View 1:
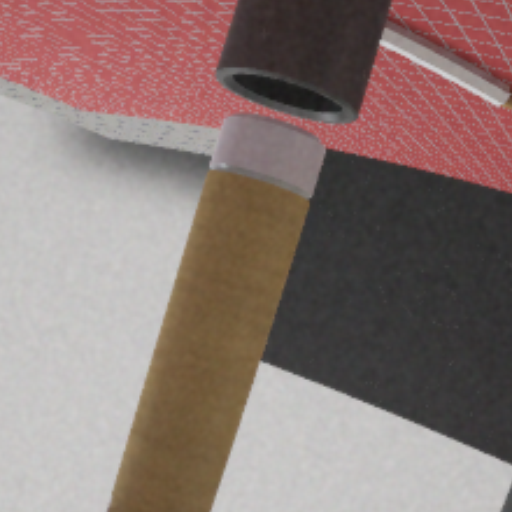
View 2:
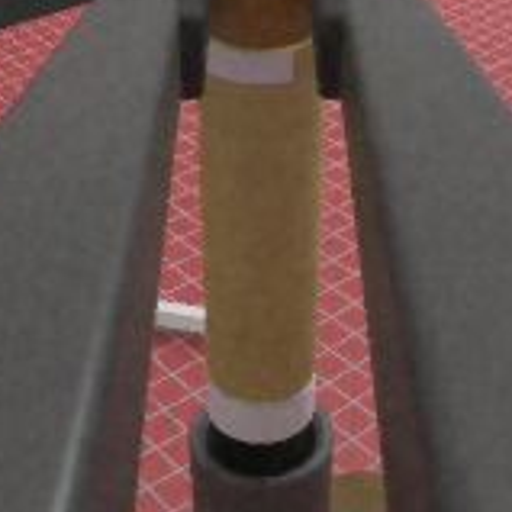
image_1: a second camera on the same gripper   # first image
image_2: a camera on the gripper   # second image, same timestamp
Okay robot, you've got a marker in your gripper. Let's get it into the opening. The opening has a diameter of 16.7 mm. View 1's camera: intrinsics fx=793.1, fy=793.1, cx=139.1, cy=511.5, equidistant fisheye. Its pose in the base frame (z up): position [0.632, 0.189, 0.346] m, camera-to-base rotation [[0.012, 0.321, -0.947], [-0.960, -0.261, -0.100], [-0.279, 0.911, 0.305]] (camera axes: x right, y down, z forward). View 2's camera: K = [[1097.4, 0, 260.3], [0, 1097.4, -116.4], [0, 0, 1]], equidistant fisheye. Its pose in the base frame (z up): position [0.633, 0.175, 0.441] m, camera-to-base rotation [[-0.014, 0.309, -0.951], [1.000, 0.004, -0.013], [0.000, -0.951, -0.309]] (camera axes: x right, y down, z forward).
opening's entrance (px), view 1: (285, 98)
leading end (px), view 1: (276, 129)
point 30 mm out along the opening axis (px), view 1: (227, 288)
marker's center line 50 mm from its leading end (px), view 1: (178, 448)
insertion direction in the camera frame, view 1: [0.28, -0.91, -0.30]
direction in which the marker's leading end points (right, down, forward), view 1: [0.28, -0.91, -0.30]
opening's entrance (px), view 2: (261, 432)
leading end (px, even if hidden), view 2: (260, 410)
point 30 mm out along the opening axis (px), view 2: (261, 280)
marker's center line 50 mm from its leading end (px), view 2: (260, 123)
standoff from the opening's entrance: 5 mm
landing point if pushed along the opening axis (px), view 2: (260, 432)
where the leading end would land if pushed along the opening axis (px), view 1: (286, 98)
